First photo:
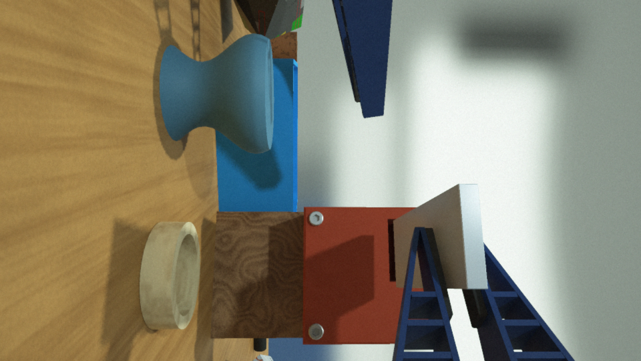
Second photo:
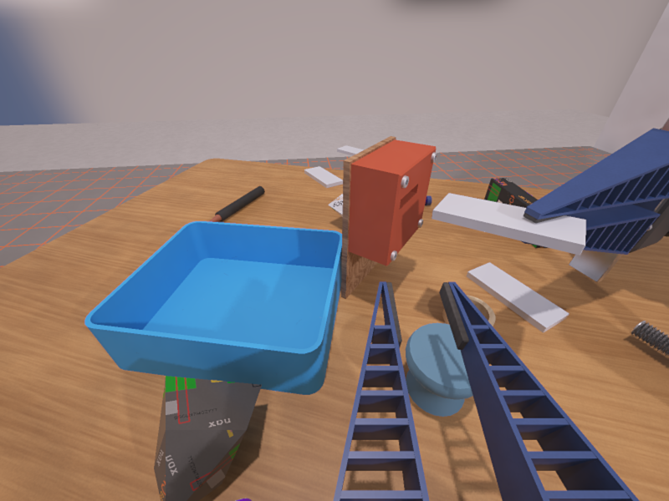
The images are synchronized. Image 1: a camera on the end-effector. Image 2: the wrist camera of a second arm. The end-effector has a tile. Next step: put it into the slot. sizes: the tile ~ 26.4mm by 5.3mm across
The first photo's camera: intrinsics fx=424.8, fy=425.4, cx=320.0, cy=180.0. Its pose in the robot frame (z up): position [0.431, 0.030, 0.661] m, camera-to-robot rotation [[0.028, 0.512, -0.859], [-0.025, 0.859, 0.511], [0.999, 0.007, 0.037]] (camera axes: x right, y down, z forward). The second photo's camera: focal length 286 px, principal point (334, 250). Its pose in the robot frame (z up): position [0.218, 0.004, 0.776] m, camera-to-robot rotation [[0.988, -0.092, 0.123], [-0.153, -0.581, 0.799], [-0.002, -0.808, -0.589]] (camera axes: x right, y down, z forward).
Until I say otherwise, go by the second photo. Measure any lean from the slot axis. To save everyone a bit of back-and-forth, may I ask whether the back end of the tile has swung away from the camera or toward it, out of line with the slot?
Toward
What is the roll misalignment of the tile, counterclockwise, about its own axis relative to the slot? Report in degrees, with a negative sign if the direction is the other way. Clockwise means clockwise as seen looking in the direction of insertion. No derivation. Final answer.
0
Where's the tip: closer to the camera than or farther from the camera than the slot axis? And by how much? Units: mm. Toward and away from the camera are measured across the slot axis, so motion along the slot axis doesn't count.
Farther, 2.8 mm
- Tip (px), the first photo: (401, 253)
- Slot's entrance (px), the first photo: (395, 249)
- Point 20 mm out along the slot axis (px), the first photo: (406, 247)
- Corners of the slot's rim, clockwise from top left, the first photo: (387, 218), (401, 219), (404, 281), (389, 281)
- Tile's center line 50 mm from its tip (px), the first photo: (448, 241)
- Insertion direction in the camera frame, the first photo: [-0.04, 0.20, 0.98]
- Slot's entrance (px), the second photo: (409, 196)
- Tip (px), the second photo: (440, 205)
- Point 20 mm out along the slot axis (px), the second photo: (442, 204)
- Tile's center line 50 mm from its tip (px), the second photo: (542, 227)
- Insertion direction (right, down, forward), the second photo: [-0.83, -0.33, 0.45]
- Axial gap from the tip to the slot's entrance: 18.3 mm
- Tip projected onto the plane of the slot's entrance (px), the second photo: (410, 197)
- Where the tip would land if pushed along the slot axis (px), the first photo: (391, 255)
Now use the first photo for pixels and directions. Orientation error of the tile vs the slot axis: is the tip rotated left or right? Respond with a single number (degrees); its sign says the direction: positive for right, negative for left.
-3
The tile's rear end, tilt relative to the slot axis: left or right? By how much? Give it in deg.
Right, 3°
